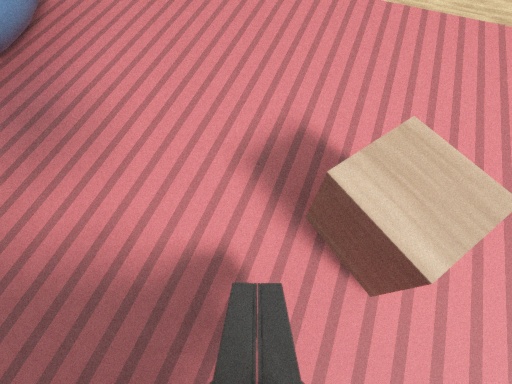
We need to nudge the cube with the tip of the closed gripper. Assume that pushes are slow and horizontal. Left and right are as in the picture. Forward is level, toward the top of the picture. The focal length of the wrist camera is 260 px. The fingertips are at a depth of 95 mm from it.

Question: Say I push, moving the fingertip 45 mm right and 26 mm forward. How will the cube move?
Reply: It slides along with almost no turn.
